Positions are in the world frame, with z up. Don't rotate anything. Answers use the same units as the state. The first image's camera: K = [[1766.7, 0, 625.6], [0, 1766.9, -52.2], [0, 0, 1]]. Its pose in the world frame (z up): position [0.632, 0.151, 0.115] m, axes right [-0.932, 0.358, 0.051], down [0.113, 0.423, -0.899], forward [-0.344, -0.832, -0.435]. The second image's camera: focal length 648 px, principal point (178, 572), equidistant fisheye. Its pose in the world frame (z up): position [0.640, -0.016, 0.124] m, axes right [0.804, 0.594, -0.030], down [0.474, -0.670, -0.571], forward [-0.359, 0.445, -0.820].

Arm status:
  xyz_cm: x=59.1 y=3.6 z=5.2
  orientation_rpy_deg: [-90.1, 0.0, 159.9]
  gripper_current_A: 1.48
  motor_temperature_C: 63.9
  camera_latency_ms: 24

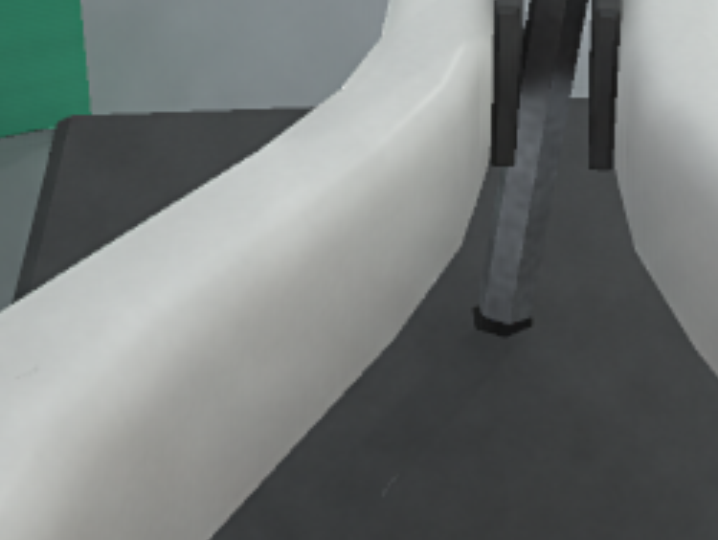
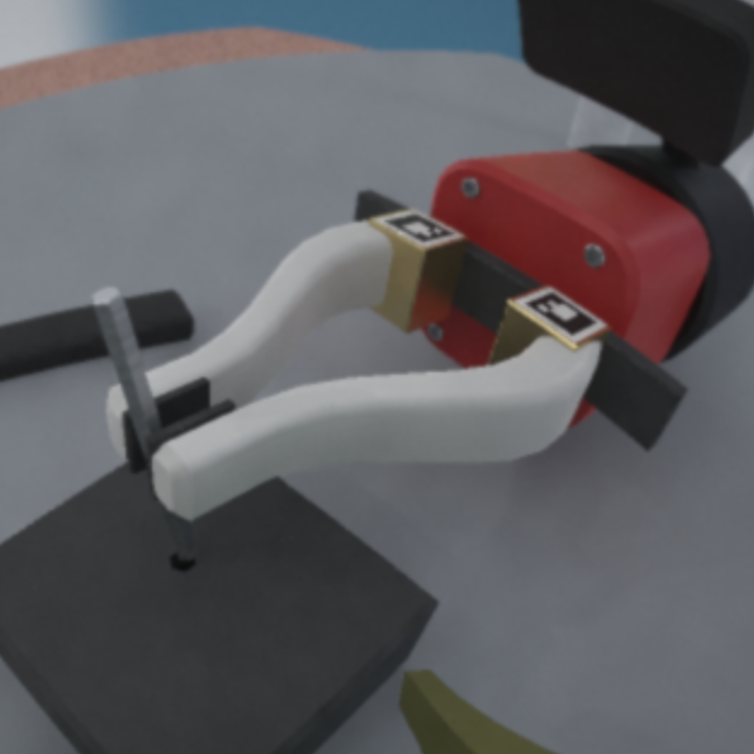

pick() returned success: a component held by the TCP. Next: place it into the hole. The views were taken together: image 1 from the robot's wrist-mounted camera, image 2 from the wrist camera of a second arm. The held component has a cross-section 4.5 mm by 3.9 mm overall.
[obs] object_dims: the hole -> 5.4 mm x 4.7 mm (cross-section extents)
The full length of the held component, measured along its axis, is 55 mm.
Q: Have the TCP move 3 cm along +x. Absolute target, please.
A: x=62.1 y=3.6 z=5.2

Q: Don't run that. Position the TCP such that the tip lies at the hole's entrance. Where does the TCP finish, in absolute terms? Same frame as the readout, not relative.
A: x=59.1 y=3.5 z=5.1
